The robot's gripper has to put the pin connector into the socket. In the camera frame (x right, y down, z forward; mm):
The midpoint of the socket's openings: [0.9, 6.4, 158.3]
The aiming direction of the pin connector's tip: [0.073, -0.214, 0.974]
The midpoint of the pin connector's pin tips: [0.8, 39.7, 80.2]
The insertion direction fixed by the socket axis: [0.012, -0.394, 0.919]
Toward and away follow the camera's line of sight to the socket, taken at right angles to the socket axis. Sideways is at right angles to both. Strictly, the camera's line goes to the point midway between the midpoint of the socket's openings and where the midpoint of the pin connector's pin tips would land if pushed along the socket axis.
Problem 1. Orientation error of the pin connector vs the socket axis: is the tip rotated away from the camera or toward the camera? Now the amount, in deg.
11 deg away
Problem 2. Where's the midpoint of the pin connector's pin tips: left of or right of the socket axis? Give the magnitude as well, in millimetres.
1 mm right
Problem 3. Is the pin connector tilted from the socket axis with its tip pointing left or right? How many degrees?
4 deg right
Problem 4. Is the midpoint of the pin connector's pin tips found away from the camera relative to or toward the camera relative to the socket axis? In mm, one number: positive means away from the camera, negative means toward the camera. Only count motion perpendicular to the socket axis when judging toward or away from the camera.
0
